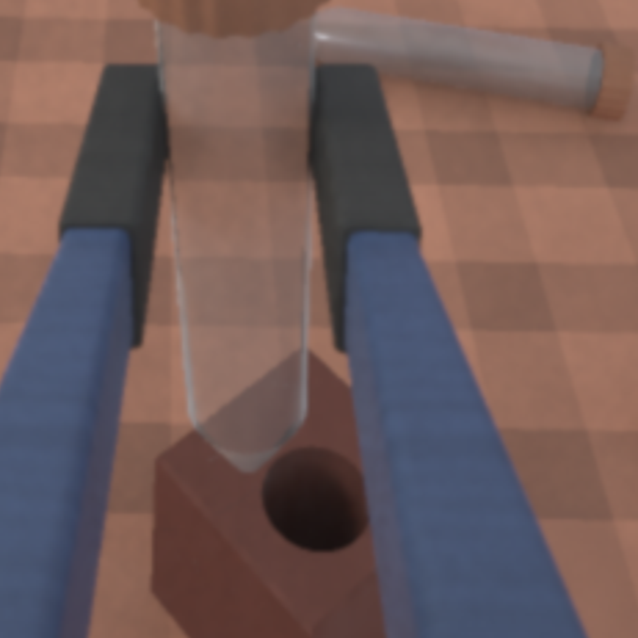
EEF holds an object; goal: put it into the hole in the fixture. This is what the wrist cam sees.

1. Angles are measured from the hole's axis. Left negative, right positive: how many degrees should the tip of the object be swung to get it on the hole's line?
-5.3°
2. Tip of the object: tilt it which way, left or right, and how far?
5.3° to the left
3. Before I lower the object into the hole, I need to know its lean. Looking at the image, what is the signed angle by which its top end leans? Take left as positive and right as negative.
5.3°
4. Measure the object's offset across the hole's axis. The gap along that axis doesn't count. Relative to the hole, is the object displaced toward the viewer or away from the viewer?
Toward the viewer
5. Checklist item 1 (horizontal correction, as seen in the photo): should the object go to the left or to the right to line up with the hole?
Right
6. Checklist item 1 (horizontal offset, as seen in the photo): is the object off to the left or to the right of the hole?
Left
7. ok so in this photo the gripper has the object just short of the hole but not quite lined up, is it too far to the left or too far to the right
too far to the left
